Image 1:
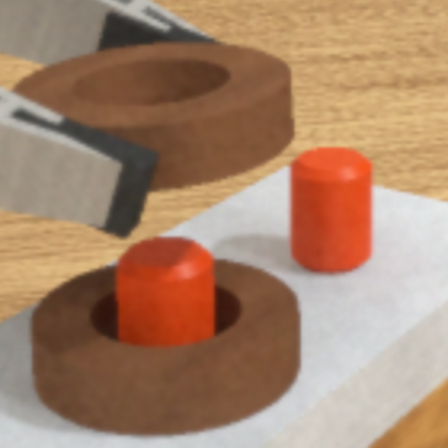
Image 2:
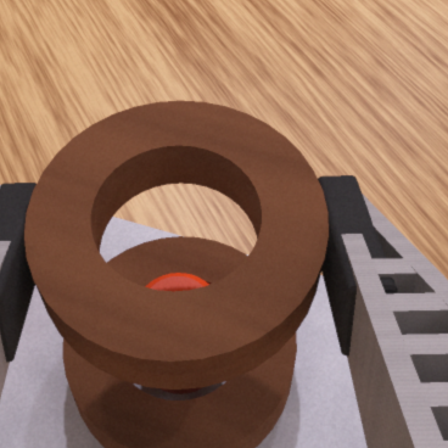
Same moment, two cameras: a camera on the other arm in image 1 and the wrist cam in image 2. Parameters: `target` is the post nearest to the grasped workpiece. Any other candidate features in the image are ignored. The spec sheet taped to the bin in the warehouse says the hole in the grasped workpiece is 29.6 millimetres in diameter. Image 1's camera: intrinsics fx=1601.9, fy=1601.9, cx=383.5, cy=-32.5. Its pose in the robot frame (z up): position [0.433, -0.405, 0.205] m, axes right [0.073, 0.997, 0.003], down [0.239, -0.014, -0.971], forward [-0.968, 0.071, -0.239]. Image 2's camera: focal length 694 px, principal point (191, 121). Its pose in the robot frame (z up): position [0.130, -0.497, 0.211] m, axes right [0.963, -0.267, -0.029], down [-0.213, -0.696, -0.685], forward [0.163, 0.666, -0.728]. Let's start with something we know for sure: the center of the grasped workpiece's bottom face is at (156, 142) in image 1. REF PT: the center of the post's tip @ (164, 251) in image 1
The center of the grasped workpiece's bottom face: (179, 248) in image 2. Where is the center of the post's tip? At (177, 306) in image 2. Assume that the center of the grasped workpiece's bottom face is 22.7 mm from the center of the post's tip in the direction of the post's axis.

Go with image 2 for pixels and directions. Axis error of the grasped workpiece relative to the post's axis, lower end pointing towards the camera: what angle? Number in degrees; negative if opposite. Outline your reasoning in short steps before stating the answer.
Lower end at (179, 248)
10 mm back along its center line: (176, 219)
If it were straight, that would be at (176, 217)
The difference has a component of 2.4 px nearer to the camera
At about 4.68 px/mm, that's 2.4 / 4.68 = 0.5 mm
Its top leans asin(0.5 / 10) = 3° that way, so its lower end points further from the camera
Answer: -3
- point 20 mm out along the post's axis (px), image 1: (161, 154)
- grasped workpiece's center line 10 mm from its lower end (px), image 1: (152, 92)
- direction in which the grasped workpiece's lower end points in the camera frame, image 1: [0.05, 0.97, 0.23]
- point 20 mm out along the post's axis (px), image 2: (172, 254)
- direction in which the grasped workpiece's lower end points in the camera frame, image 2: [0.03, 0.65, 0.76]
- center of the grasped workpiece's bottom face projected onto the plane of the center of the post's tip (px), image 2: (183, 308)
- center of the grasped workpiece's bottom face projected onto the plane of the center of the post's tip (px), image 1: (160, 254)

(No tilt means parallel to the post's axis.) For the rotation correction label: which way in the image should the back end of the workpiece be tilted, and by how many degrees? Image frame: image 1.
Right, 3°
